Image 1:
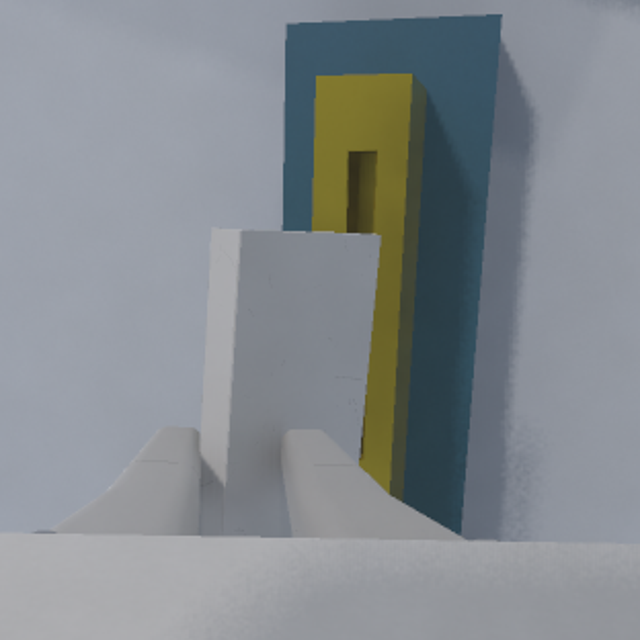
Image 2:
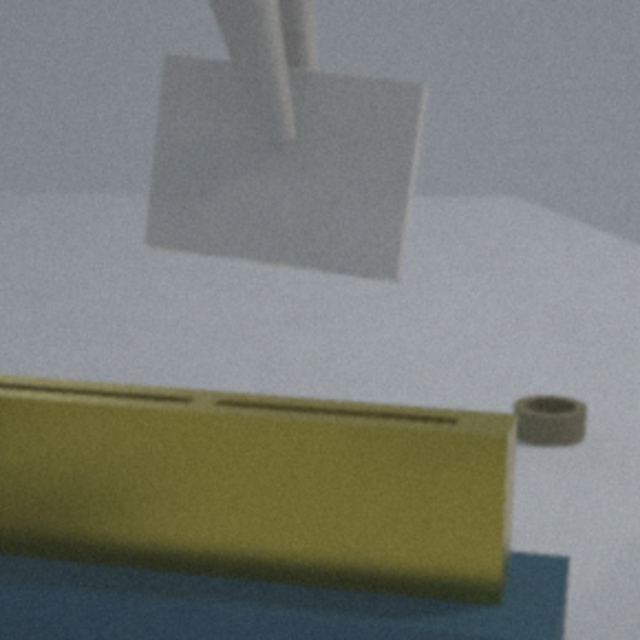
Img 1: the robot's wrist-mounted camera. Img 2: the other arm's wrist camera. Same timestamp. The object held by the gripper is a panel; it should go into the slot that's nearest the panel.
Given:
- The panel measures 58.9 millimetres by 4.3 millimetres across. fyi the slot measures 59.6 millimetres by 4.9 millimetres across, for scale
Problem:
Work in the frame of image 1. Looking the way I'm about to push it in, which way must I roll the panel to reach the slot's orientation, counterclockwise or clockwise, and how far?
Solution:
Counterclockwise, 2°.
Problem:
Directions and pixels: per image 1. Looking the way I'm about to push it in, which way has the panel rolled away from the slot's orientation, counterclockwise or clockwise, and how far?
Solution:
Clockwise, 2°.
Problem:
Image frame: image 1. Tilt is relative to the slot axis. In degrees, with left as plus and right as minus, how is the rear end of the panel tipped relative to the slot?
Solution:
+18°
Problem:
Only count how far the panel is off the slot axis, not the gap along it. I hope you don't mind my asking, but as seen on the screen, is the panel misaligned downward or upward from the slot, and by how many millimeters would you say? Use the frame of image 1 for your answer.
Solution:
Downward, 12.0 mm
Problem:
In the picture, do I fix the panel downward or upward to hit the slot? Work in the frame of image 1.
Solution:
Fix it upward in the picture.
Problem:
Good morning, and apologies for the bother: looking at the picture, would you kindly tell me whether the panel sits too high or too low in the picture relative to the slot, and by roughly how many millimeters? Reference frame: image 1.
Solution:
Too low, by 12.0 mm
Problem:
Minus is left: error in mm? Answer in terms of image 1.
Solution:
4.3 mm
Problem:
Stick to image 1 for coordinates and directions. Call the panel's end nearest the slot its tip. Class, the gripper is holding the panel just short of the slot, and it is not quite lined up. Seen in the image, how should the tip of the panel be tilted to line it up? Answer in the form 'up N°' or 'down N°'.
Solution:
up 4°
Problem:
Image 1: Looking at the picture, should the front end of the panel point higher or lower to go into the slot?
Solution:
higher
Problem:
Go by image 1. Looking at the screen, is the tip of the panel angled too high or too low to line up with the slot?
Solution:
Too low
